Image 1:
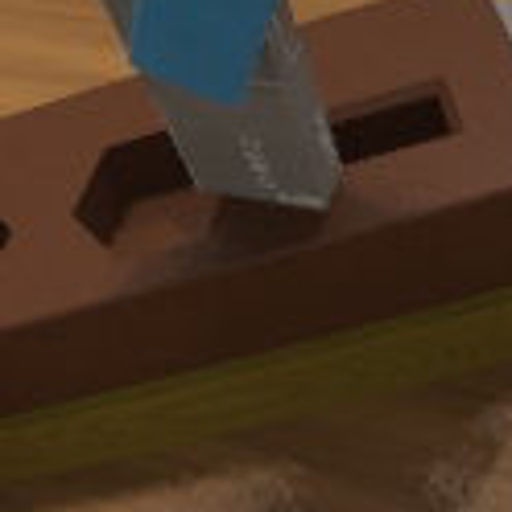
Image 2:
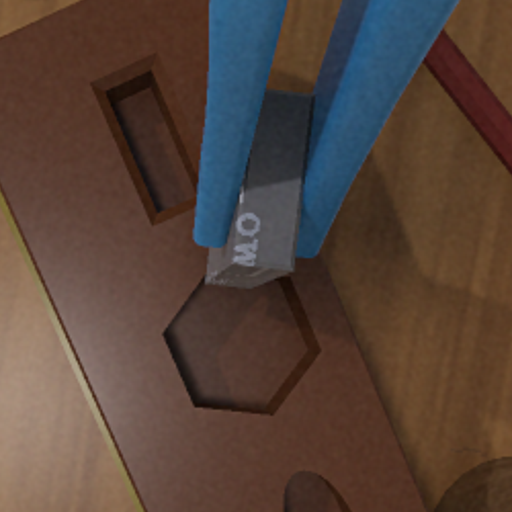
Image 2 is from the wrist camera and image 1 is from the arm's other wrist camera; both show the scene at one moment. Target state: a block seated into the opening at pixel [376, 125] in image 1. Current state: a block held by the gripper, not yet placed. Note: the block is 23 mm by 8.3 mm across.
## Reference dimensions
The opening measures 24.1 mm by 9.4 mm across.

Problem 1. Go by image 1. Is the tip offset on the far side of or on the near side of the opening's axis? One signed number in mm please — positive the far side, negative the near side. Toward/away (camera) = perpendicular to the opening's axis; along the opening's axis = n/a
-7

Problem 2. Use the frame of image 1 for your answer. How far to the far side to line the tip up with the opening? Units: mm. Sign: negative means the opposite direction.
7

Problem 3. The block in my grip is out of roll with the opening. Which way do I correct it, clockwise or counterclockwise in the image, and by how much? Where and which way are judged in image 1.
Counterclockwise, by 30°.

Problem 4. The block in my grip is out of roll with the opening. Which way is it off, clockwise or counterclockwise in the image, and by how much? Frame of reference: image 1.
Clockwise, by 30°.
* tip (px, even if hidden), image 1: (269, 181)
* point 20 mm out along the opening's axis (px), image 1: (355, 45)
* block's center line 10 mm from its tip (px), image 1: (254, 144)
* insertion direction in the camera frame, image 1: [0.38, 0.50, 0.78]
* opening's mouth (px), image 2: (154, 140)
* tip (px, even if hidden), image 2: (235, 222)
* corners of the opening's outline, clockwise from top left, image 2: (104, 88), (151, 66), (204, 191), (157, 212)
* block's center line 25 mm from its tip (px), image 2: (251, 204)
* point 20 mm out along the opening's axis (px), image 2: (157, 115)
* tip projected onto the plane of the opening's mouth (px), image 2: (233, 224)
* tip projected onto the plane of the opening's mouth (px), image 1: (272, 189)
